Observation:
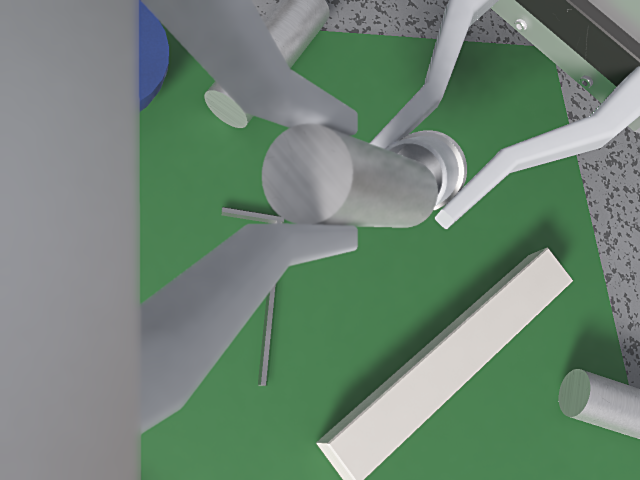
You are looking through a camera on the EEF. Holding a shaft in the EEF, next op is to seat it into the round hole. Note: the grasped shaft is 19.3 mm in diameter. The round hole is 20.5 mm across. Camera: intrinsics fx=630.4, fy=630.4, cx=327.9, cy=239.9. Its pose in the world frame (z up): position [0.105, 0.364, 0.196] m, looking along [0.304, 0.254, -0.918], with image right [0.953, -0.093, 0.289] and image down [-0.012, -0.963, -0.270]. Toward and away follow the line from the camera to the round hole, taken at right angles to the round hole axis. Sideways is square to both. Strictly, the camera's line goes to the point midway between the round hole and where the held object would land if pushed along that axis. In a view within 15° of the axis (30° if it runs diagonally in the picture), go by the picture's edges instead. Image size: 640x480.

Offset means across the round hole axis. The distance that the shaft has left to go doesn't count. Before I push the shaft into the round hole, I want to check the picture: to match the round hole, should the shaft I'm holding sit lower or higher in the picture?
higher
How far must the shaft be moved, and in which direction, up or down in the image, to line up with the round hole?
3.5 mm up
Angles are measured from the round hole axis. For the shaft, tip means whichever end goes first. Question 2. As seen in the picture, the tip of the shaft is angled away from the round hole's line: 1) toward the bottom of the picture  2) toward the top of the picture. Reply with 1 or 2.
1
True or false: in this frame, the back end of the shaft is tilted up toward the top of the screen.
True
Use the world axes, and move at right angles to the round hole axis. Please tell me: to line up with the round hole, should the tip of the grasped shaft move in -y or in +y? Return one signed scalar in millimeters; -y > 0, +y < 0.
-3.1
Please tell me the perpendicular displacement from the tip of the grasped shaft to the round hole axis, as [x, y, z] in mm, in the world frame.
[-1.7, 3.1, 0.1]
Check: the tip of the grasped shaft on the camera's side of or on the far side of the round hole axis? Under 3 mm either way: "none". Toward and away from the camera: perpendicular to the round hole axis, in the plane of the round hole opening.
none
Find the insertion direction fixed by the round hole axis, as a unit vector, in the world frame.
[0.64, 0.39, -0.66]
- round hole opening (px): [408, 177]
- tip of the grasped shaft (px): [404, 193]
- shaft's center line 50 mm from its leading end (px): [332, 179]
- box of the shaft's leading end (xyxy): [372, 159, 437, 227]
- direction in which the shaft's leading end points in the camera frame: [0.41, -0.01, 0.91]
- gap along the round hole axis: 11.8 mm
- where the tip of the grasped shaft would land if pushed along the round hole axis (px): [415, 188]
